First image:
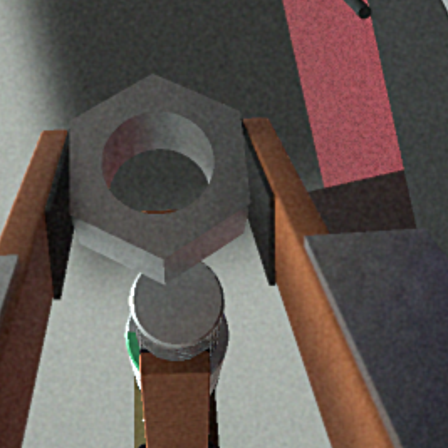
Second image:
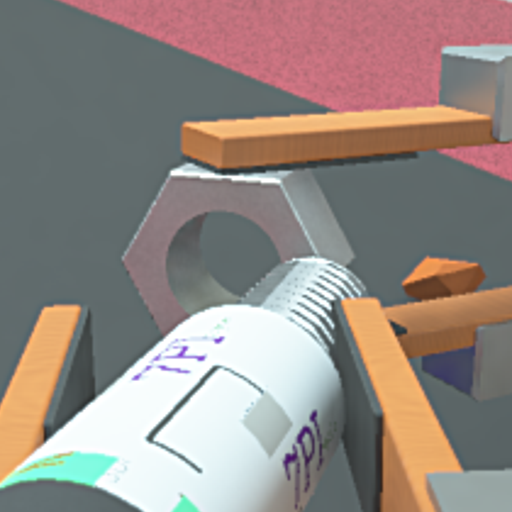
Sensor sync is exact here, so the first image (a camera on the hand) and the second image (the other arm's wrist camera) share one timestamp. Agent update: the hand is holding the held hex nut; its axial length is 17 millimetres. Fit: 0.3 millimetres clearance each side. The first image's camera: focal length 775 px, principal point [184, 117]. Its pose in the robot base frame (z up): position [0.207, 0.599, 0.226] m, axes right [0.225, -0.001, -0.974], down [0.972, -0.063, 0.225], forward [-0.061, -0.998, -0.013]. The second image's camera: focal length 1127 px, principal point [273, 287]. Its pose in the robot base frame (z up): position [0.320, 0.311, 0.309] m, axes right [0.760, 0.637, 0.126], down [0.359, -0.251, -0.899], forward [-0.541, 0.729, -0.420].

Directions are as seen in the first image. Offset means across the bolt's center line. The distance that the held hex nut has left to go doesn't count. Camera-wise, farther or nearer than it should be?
Farther
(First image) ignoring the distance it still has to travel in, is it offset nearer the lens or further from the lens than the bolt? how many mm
further from the lens, 18.4 mm
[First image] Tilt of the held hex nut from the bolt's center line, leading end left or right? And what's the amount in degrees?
0°
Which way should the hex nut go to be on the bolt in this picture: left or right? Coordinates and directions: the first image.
right
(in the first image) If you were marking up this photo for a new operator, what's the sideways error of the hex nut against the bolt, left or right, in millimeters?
Left, 2.8 mm
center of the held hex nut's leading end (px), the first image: [159, 195]
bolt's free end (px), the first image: [177, 298]
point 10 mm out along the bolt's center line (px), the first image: [177, 286]
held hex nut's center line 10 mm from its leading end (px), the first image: [158, 175]
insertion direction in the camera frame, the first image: [-0.01, 0.46, 0.89]
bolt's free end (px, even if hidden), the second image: [314, 317]
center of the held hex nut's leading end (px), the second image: [223, 271]
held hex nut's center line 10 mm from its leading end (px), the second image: [242, 255]
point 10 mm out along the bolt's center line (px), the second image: [329, 298]
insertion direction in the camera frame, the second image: [-0.28, 0.28, -0.92]
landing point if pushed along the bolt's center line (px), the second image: [200, 290]
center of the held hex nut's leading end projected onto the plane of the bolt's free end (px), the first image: [160, 214]
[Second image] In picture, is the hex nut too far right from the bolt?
No
